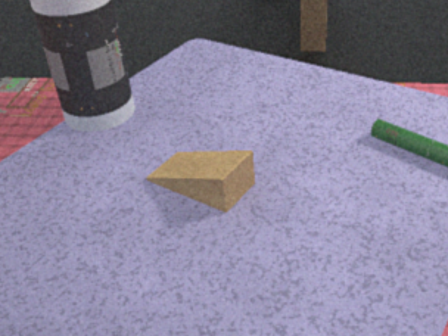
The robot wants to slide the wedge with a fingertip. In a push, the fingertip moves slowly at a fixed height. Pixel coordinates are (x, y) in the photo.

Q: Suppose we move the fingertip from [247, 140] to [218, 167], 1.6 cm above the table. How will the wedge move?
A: It slides, and turns clockwise by about 20° (seen from above).
